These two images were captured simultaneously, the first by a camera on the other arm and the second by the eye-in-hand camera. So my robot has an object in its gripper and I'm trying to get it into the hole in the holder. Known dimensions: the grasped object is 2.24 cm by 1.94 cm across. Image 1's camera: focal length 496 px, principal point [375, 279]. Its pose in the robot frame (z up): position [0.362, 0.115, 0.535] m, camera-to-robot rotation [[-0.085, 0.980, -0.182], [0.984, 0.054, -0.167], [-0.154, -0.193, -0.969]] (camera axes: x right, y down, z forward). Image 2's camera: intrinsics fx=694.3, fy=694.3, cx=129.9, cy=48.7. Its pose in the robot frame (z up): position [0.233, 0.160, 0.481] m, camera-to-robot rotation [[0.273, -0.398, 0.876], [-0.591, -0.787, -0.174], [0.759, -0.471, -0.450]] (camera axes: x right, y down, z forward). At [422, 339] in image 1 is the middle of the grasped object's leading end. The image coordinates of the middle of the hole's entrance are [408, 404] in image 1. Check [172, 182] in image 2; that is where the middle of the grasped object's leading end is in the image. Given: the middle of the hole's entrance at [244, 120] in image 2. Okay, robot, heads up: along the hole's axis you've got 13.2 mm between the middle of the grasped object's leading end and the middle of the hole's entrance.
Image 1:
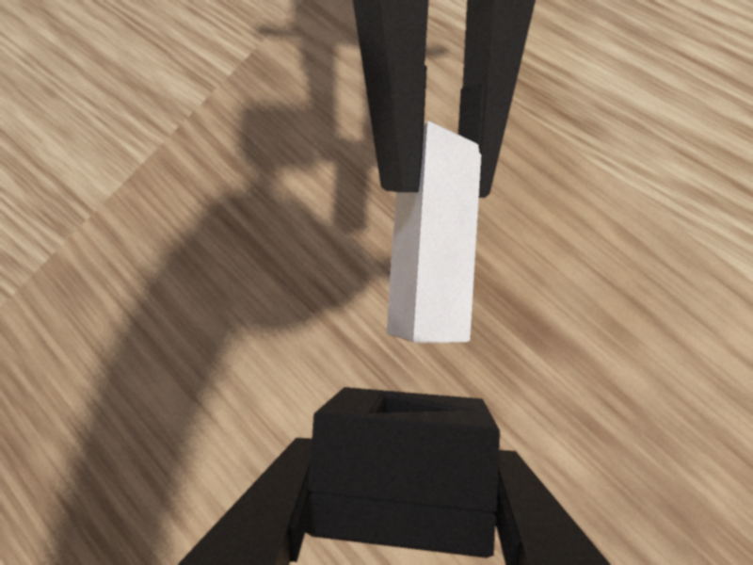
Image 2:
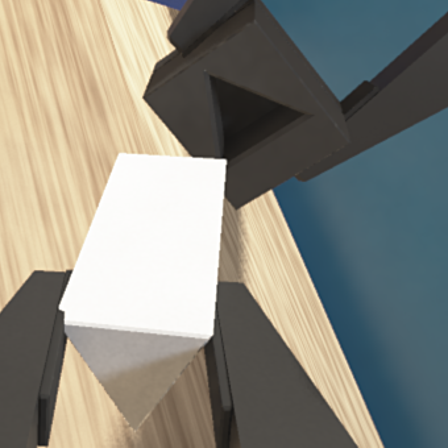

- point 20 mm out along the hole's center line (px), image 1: [414, 312]
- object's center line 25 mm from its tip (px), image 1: [429, 241]
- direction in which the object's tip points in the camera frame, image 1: [-0.07, 1.00, -0.04]
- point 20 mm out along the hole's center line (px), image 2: [243, 164]
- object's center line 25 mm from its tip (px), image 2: [157, 252]
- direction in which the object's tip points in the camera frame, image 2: [0.16, -0.32, 0.93]
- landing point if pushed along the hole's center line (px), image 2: [178, 153]
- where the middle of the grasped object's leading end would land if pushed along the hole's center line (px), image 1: [419, 391]

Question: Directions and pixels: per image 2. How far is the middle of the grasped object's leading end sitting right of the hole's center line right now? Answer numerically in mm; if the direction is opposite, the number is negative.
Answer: -13.7

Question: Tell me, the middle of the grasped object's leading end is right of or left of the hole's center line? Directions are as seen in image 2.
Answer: left

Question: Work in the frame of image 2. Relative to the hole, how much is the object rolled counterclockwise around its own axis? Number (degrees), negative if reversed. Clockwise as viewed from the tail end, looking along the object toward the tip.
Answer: 22

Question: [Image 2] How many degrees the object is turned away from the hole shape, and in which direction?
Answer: 22° counterclockwise

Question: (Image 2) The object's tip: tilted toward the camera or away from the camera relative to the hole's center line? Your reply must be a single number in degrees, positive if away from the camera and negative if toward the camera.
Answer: 1

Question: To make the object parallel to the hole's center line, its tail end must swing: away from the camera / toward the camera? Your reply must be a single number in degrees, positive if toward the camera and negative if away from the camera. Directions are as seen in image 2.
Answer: -1

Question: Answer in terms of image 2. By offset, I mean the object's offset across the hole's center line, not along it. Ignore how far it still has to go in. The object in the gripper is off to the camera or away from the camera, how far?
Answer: Away from the camera, 10.7 mm.

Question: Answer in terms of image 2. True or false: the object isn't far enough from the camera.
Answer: False

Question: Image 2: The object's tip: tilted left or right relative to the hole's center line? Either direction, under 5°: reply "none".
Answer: none
